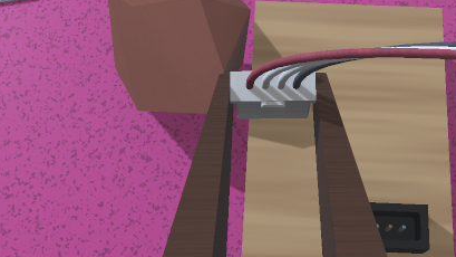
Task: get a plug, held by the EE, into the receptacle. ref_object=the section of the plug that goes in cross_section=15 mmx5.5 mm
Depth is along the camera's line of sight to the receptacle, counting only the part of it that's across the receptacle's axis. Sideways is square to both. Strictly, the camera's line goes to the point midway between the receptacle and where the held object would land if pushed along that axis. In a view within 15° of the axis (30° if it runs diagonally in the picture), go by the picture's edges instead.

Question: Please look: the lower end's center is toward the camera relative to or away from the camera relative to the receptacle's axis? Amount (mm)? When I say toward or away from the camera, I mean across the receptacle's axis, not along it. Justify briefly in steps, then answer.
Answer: Lower end at x=273, y=106, receptacle at x=384, y=224
Gap along the axis ≈ 10.8 mm
Pushed straight in, it lands at x=272, y=122
Its miss has a component of 58.0 px away from the camera
Scale that way ≈ 4.3 px/mm
Offset = 58.0 / 4.3 = 13.5 mm
So: 13.5 mm away
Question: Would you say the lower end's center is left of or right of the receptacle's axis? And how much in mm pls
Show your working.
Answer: Lower end at x=273, y=106, receptacle at x=384, y=224
Gap along the axis ≈ 10.8 mm
Pushed straight in, it lands at x=272, y=122
Its miss has a component of 139.9 px left
Scale that way ≈ 4.47 px/mm
Offset = 139.9 / 4.47 = 31.3 mm
So: 31.3 mm left
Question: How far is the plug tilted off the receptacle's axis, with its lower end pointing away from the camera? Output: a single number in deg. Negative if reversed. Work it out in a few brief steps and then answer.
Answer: If it were straight, the plug would be seen about 20° from end-on
It's seen about 15° from end-on
Its top leans 20 - 15 = 5° toward the camera, so its lower end points away from the camera
So: 5
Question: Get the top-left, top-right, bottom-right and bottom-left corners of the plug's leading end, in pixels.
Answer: x=238, y=94, x=307, y=93, x=308, y=118, x=238, y=119
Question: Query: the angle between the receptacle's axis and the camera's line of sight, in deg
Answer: 14
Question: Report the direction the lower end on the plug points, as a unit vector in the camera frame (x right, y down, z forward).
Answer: [0.01, 0.25, 0.97]
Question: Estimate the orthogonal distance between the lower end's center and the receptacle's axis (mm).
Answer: 34.1
